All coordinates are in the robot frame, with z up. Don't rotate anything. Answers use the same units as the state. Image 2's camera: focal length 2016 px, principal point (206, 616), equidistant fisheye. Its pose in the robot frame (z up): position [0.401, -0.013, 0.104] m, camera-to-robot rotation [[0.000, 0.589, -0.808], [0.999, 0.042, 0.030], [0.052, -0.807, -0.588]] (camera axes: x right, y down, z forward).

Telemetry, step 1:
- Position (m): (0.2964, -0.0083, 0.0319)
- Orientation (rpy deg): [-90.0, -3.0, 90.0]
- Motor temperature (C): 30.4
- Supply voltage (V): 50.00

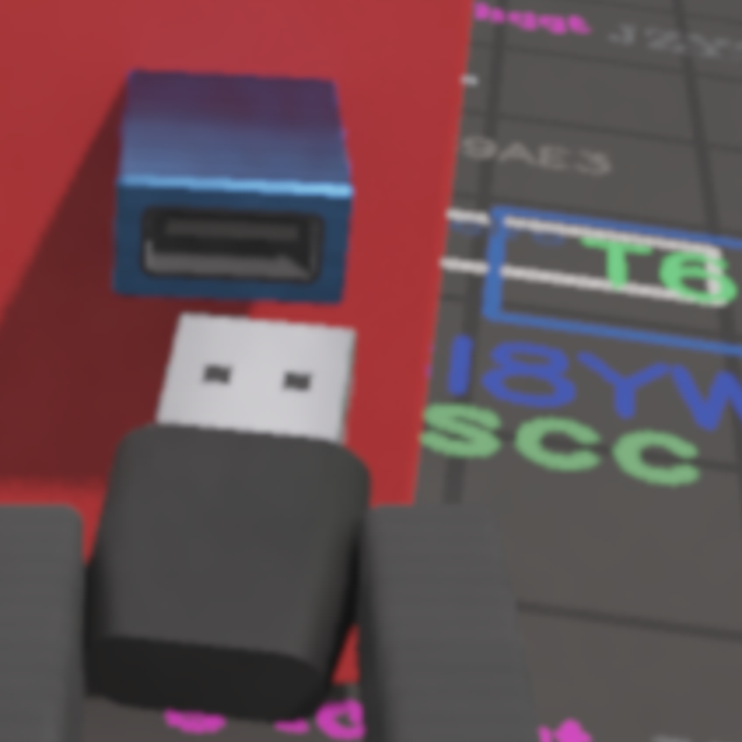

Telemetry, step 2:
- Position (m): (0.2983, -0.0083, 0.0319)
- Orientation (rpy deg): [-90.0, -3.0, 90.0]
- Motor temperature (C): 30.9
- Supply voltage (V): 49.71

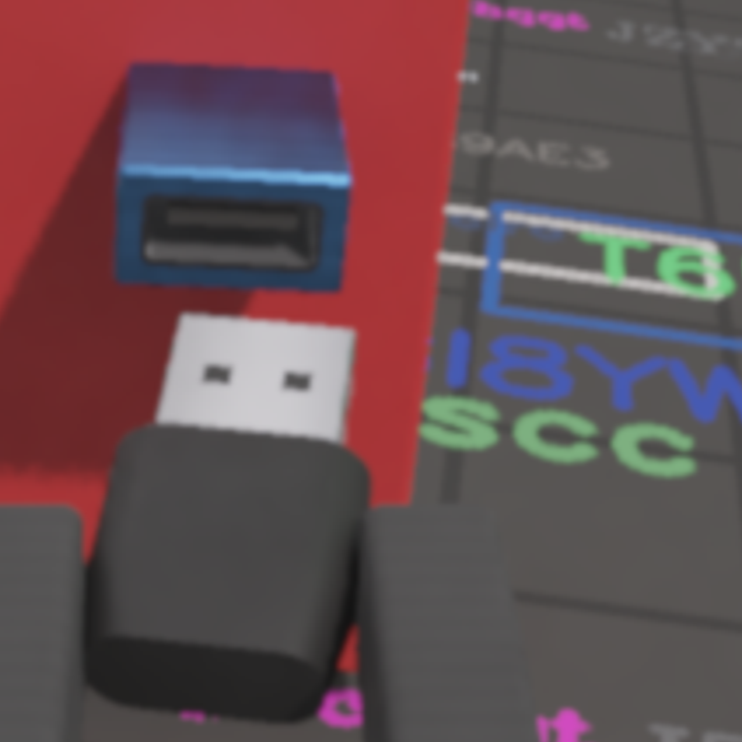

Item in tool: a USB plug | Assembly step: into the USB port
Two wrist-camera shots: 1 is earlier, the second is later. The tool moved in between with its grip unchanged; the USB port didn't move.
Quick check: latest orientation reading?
[-90.0, -3.0, 90.0]
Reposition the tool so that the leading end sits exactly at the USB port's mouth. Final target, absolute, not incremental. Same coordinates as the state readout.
(0.2849, -0.0108, 0.0339)
